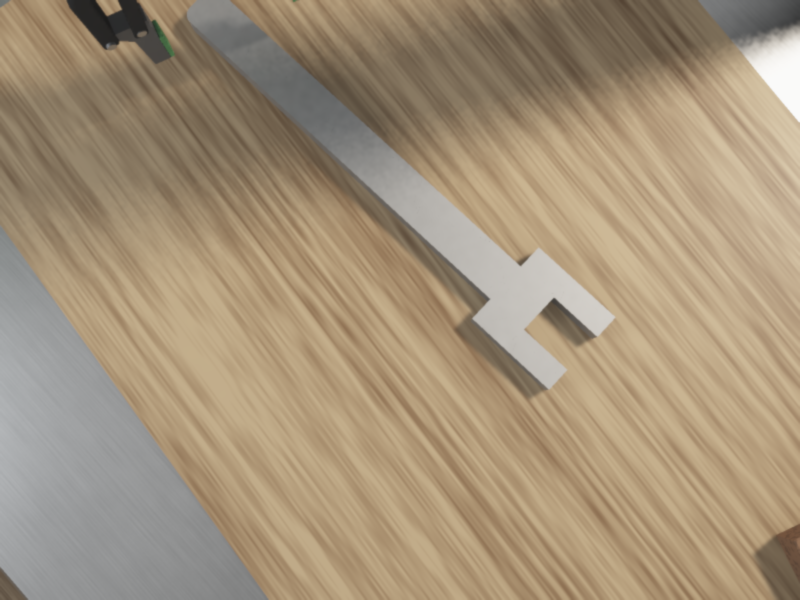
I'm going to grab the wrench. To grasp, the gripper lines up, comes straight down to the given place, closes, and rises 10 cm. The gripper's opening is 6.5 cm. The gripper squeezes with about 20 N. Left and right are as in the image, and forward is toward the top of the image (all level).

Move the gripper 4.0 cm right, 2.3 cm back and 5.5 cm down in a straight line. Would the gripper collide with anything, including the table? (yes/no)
yes
